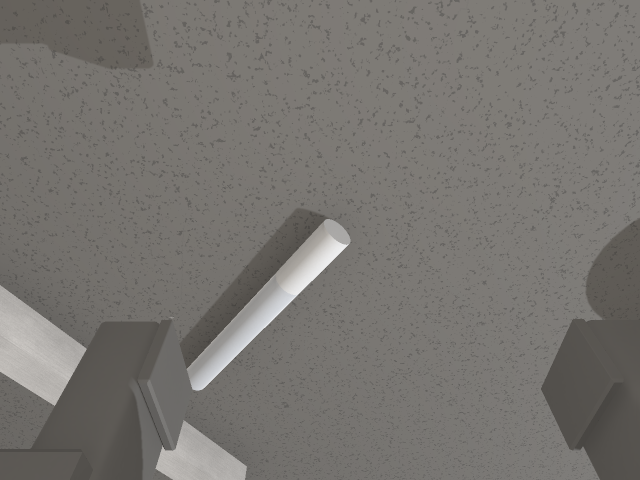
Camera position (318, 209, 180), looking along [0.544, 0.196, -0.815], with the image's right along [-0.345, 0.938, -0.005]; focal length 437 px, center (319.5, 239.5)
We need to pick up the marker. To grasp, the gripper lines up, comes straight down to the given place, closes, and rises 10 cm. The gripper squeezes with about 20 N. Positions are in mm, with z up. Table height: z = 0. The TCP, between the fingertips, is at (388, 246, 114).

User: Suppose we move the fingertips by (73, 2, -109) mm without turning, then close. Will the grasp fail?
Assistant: No.

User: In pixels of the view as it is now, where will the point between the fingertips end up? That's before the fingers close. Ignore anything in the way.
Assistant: (297, 277)

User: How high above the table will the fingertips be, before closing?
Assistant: 5 mm

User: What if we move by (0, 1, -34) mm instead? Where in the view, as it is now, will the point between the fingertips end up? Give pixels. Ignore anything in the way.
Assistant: (362, 262)

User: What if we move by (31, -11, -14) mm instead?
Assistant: (286, 375)

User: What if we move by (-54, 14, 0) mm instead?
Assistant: (580, 171)

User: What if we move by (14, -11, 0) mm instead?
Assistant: (305, 380)

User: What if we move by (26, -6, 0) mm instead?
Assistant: (305, 412)

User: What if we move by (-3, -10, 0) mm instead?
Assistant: (334, 335)

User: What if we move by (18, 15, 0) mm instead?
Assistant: (395, 412)
